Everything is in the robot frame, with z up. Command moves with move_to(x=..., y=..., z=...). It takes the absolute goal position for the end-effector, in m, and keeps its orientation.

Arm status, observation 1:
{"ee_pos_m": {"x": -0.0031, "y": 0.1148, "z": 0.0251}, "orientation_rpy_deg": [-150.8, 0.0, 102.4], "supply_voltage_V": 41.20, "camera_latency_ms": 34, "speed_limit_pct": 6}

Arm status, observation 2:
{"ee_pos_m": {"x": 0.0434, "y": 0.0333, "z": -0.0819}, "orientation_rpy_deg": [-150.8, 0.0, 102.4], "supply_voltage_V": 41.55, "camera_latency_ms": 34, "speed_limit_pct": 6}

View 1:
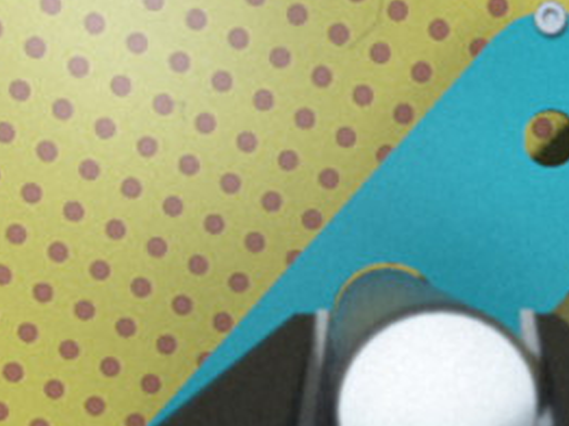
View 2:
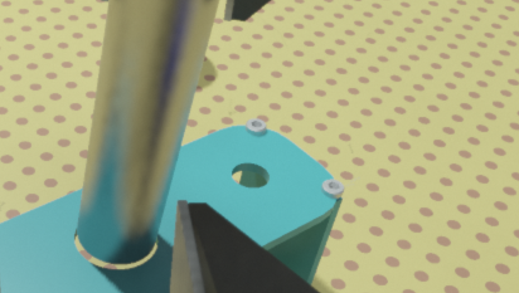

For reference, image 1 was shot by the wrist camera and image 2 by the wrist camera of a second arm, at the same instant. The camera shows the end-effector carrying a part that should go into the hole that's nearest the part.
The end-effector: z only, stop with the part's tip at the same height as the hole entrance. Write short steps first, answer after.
Now at {"x": 0.0434, "y": 0.0333, "z": -0.0819}
Move by {"x": 0.0000, "y": 0.0000, "z": -0.0011}
x: 0.0434 + 0.0000 = 0.0434
y: 0.0333 + 0.0000 = 0.0333
z: -0.0819 - 0.0011 = -0.0830
=> move_to(x=0.0434, y=0.0333, z=-0.0830)
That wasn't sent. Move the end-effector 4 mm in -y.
move_to(x=0.0434, y=0.0293, z=-0.0819)
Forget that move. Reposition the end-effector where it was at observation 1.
move_to(x=-0.0031, y=0.1148, z=0.0251)
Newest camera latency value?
34 ms
